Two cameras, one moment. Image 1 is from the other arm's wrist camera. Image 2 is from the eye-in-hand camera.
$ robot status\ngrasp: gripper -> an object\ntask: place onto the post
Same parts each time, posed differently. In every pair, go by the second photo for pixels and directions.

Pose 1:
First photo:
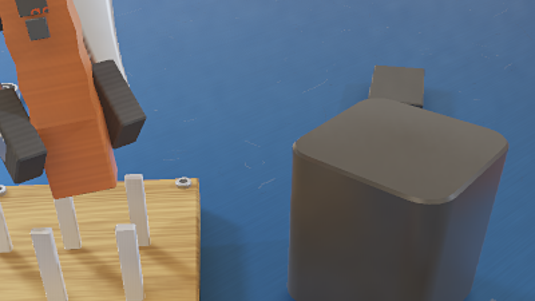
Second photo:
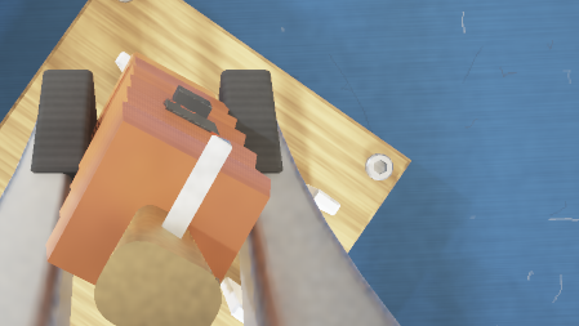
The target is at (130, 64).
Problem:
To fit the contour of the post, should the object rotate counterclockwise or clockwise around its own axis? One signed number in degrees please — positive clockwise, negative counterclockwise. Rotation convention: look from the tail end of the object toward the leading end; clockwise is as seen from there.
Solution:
7.0

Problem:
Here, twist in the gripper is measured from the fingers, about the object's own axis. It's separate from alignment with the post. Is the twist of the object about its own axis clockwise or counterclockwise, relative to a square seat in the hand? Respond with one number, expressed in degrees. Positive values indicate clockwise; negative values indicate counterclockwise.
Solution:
28.2

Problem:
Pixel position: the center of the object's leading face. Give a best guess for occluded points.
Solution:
(157, 106)

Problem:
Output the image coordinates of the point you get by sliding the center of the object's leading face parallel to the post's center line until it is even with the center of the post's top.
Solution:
(157, 108)

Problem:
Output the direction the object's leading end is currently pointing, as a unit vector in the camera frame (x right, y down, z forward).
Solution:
[0.00, -0.16, 0.99]

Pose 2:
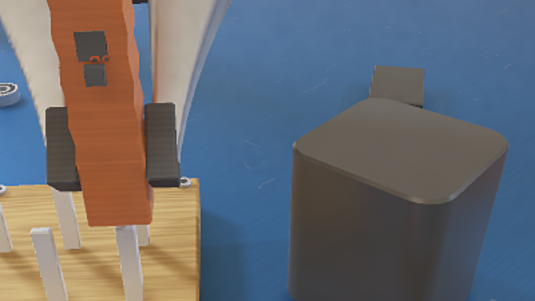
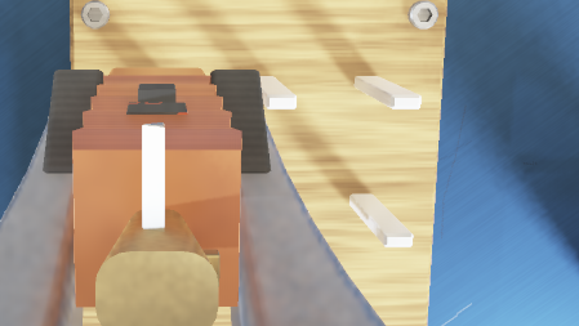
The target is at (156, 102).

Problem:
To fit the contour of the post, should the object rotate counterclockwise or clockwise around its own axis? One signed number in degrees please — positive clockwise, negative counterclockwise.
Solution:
0.0

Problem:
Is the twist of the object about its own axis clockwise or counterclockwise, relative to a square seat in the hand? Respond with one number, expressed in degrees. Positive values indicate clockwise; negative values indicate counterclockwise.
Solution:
0.0

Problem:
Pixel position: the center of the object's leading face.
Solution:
(156, 106)

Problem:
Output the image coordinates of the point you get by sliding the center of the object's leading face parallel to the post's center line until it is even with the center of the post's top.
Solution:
(156, 101)

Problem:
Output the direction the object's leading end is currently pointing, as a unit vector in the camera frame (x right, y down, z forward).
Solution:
[0.00, -0.16, 0.99]

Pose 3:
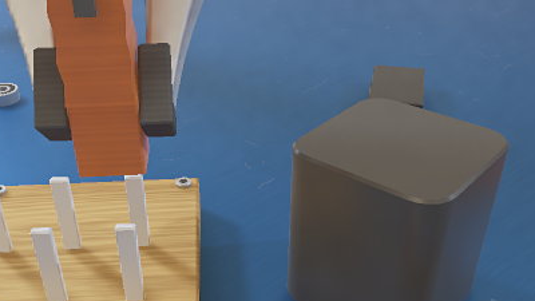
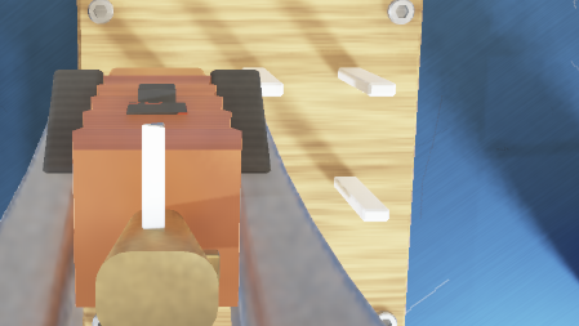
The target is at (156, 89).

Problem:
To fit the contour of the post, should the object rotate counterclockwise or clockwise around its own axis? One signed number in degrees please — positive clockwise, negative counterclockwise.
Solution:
0.0

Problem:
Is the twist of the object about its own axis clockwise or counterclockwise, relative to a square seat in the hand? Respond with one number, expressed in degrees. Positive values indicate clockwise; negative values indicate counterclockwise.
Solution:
0.0

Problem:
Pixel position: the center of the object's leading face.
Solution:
(156, 106)

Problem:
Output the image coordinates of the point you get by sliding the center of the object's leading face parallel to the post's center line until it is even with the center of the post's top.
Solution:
(156, 89)

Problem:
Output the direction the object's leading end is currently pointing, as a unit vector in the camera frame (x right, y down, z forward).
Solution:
[0.00, -0.16, 0.99]

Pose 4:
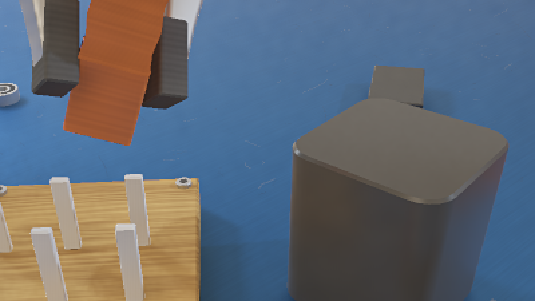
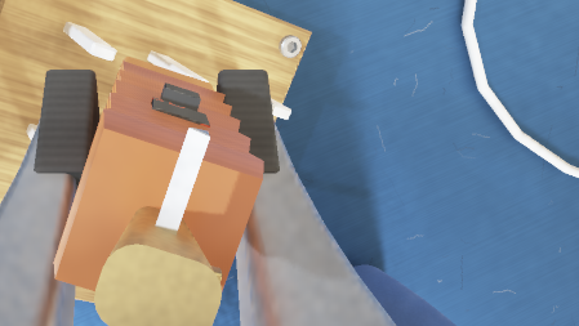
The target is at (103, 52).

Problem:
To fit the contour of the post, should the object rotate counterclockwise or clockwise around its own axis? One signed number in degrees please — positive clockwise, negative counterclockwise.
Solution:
2.8

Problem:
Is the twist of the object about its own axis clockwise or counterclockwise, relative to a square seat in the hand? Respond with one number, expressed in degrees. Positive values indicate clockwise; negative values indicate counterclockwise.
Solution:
18.3

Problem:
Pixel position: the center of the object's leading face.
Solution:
(157, 106)

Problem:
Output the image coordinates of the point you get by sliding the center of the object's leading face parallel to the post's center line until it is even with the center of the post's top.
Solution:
(113, 69)

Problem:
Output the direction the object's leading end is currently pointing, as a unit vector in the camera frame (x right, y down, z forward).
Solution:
[0.00, -0.16, 0.99]
